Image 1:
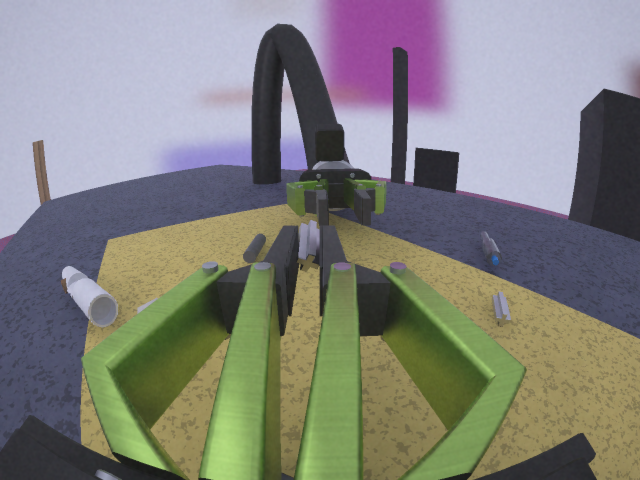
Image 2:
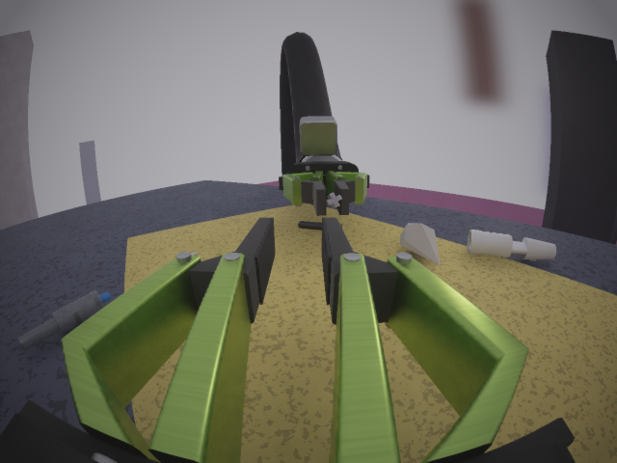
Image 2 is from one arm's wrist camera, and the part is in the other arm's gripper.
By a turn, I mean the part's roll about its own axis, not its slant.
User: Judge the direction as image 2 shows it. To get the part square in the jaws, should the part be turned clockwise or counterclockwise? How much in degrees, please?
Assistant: 24° clockwise

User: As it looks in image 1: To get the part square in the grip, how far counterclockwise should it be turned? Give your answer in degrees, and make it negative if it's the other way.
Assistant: +24

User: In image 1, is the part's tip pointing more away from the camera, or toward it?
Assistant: away
